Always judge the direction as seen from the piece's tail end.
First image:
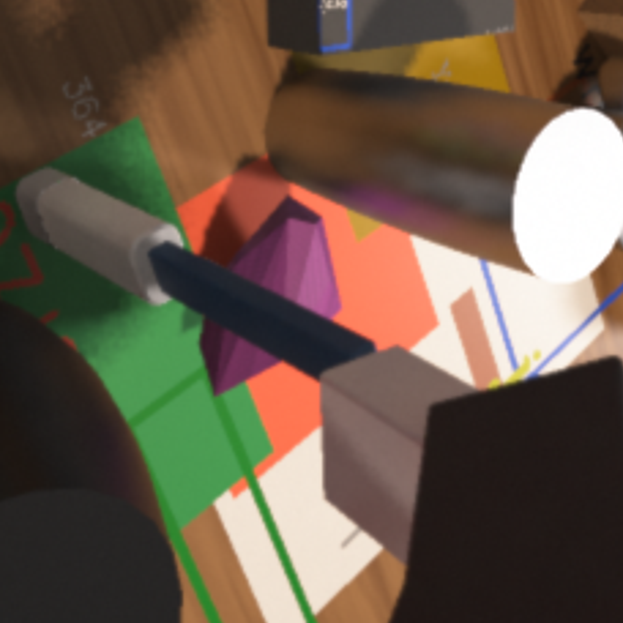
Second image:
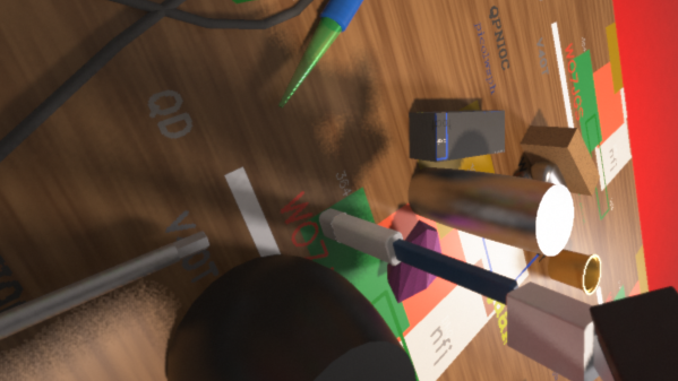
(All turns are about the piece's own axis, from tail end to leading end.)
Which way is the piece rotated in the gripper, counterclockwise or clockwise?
Clockwise
